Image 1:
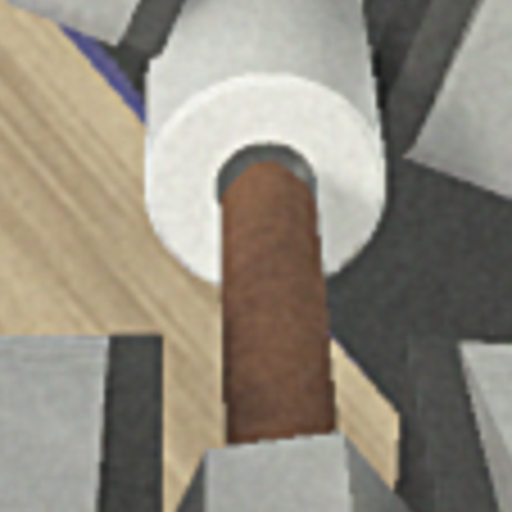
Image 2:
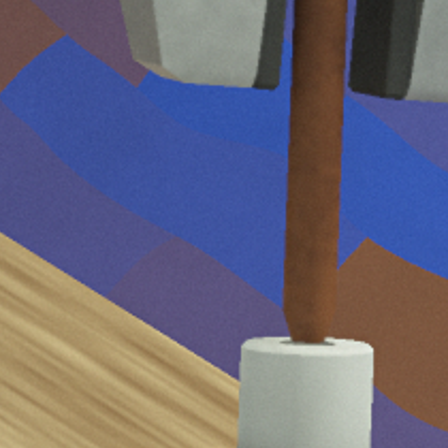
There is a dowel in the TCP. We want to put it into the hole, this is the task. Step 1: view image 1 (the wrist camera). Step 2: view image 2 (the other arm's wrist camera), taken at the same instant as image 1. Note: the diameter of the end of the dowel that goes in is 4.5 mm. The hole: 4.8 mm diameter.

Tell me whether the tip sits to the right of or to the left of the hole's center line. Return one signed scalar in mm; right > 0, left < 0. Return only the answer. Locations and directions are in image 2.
0.0

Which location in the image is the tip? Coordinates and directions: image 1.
[267, 188]

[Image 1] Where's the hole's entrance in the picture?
[266, 188]

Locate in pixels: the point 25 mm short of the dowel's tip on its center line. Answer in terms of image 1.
[282, 460]

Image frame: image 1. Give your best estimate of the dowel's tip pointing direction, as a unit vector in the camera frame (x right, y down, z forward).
[-0.11, -0.32, 0.94]

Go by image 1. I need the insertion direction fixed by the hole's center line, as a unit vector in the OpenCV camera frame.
[-0.11, -0.32, 0.94]

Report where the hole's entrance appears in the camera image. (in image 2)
[308, 343]

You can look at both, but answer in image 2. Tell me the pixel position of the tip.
[308, 341]

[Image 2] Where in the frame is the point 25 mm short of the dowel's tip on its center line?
[319, 44]

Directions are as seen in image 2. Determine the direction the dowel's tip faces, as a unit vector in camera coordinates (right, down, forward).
[-0.04, 1.00, 0.02]

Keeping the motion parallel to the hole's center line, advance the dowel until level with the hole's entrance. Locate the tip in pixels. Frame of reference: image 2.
[307, 343]

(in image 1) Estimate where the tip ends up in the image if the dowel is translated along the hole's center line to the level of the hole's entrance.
[267, 187]
